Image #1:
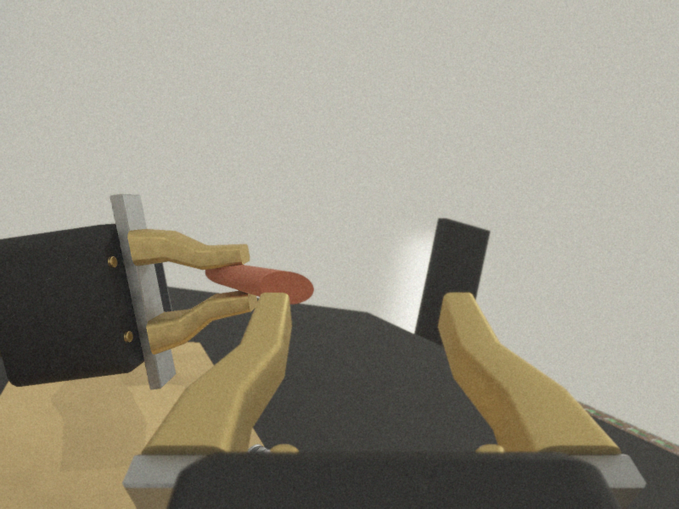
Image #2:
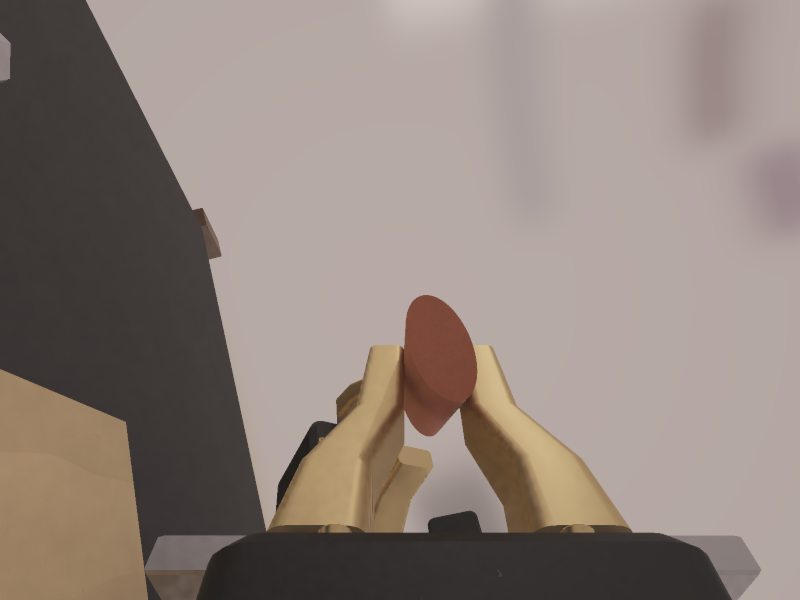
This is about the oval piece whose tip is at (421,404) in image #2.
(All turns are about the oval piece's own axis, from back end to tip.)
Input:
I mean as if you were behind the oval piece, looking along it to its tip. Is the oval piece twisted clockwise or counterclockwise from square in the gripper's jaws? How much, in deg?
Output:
20° counterclockwise
